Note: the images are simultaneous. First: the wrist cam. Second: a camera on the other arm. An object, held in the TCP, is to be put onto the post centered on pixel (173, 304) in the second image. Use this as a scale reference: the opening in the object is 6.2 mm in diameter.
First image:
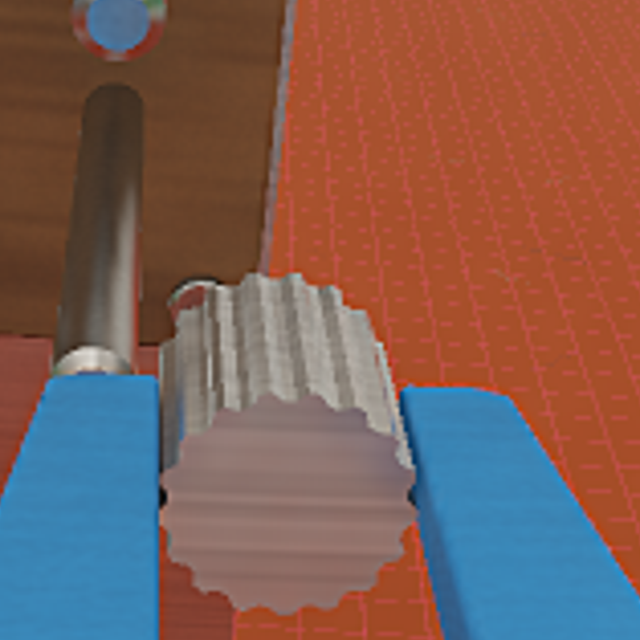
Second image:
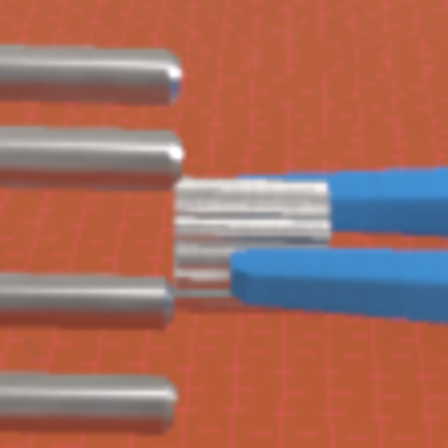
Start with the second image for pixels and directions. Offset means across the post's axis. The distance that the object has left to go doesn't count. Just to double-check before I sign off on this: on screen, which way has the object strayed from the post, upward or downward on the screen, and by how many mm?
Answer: Upward, 6.5 mm
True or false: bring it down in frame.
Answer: True
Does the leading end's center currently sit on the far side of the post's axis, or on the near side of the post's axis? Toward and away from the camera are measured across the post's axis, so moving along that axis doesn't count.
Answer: far side
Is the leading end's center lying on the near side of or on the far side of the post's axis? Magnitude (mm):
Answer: 9.9 mm to the far side
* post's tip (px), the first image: (92, 394)
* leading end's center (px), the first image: (271, 376)
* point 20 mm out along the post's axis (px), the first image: (81, 555)
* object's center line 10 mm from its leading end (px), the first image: (280, 449)
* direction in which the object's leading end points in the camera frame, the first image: [-0.09, -0.24, 0.97]
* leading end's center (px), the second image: (174, 244)
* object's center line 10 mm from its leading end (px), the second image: (263, 246)
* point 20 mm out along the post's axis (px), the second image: (355, 308)
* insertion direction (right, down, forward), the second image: [-1.00, -0.02, -0.07]
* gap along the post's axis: 0.2 mm
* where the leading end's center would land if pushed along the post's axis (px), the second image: (173, 244)
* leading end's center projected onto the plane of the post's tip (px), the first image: (271, 375)
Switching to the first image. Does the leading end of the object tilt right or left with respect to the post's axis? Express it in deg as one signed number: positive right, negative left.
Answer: 0
